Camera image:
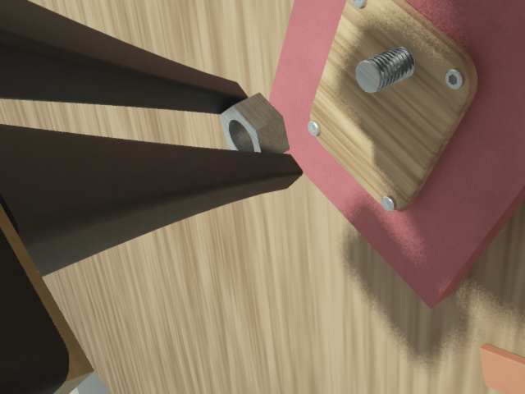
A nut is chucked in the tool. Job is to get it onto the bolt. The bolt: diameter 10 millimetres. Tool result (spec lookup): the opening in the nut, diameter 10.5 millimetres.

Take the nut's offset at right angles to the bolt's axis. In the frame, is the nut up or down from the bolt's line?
It's down from the line in the frame.

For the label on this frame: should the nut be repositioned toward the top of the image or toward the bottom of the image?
Top

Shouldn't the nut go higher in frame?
Yes

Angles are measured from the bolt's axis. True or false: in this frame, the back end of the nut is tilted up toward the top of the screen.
False

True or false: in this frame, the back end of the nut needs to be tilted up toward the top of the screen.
True

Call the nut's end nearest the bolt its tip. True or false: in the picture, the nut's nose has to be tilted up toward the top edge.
False

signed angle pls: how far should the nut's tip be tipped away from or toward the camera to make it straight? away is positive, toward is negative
+5°

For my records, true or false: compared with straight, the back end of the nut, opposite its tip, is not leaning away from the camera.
False

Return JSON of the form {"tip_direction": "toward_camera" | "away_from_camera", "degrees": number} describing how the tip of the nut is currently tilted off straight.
{"tip_direction": "toward_camera", "degrees": 5}

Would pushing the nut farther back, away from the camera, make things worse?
No

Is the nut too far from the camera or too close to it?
Too close to the camera, by 4.5 mm.

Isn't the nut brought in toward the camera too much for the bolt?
Yes
